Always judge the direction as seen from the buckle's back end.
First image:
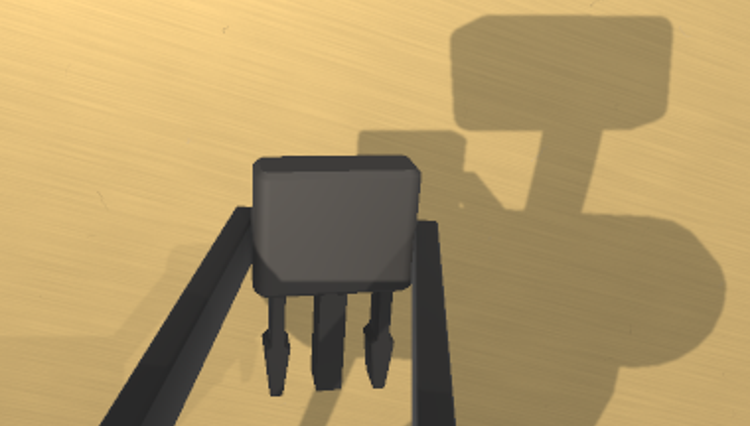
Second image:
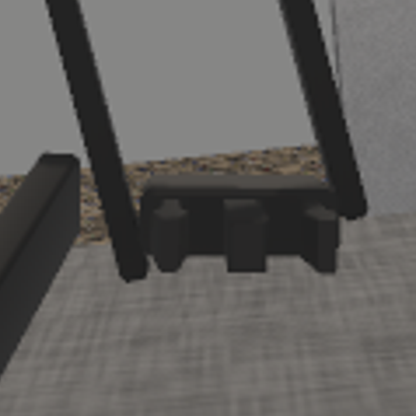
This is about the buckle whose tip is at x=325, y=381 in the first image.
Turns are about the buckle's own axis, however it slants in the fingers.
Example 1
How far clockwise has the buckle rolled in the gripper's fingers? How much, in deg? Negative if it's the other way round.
-16
